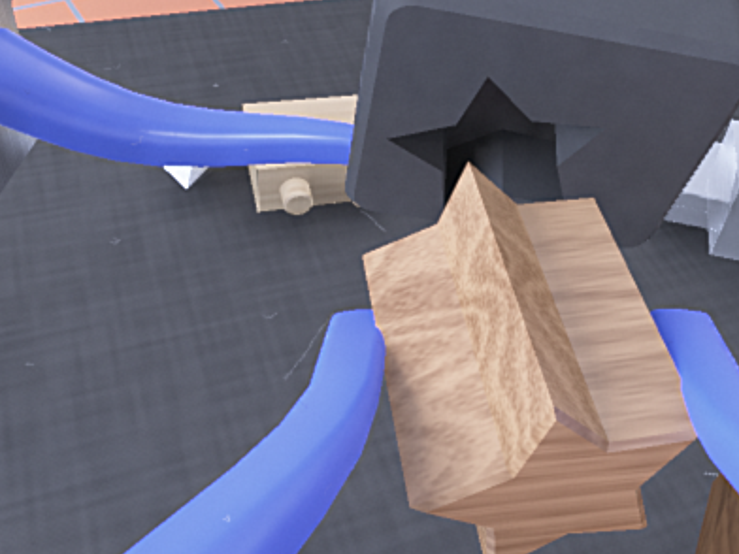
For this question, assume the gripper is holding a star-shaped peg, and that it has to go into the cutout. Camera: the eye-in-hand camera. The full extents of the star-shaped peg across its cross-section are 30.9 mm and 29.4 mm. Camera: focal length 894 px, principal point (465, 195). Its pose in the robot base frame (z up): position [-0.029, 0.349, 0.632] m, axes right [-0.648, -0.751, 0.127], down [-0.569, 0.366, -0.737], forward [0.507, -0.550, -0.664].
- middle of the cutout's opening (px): (497, 156)
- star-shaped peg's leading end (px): (482, 248)
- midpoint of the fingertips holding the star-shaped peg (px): (519, 320)
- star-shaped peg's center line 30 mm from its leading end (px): (544, 440)
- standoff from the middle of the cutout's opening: 20.6 mm
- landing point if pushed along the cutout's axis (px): (484, 133)
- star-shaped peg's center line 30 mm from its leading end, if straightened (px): (477, 467)
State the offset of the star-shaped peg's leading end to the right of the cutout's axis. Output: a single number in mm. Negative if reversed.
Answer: -2.0
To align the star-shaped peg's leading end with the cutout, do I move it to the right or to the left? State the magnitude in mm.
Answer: right, 2.0 mm
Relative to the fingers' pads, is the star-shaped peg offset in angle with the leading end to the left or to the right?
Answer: left
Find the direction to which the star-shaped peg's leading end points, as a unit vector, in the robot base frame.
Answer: [0.88, -0.48, -0.03]
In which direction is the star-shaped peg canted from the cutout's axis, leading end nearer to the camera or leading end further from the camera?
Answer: further
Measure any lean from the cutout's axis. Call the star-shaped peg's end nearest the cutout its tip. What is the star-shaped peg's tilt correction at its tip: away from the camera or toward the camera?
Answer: The tip needs 10° toward the camera.
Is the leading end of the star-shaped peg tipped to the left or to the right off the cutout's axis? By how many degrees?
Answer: left, 14°
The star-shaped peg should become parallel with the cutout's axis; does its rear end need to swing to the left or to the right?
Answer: left
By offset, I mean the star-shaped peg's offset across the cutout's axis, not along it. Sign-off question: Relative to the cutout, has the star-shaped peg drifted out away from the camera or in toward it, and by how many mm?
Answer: In toward the camera, 5.2 mm
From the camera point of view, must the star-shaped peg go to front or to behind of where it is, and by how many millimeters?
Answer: To behind, 5.2 mm
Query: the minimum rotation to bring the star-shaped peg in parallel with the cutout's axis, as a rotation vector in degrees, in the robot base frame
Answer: [-6, -10, -13]
